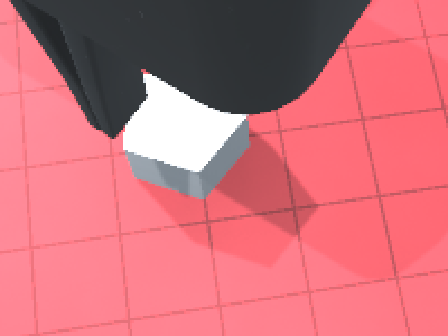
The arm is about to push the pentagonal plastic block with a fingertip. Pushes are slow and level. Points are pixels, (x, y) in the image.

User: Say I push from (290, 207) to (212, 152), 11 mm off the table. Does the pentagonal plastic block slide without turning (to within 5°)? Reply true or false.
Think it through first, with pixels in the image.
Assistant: In the image, it goes mostly left.
The center of mass is at (184, 130).
The push's line passes through the center of mass.
Pushing left, through the center of mass, slides it with almost no turn.
Answer: true
